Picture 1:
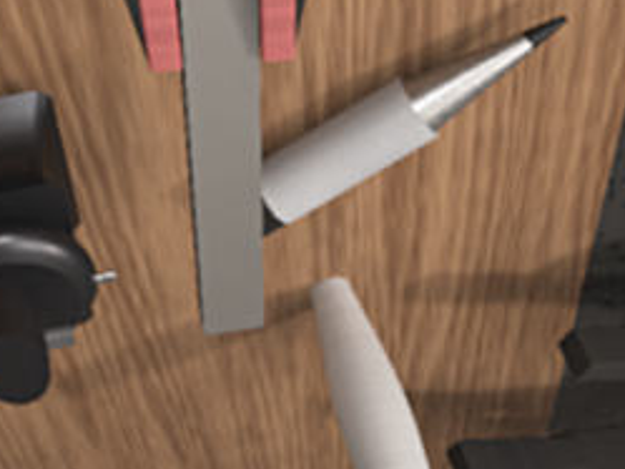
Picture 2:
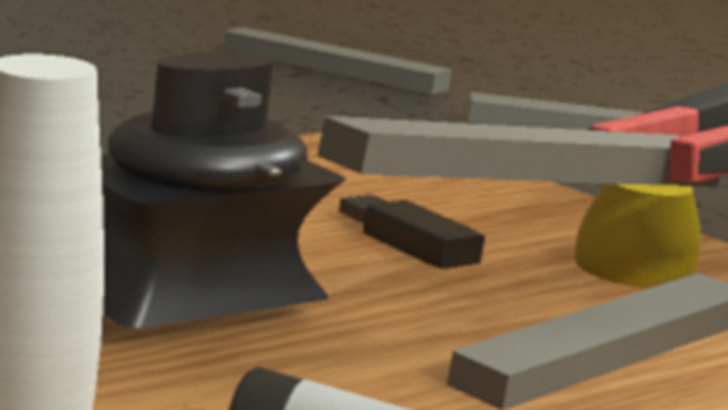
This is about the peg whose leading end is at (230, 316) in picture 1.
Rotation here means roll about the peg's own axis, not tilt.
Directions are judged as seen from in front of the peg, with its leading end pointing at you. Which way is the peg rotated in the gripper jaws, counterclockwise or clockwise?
Clockwise
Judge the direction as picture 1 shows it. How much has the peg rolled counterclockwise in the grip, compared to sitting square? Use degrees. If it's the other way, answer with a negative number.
6
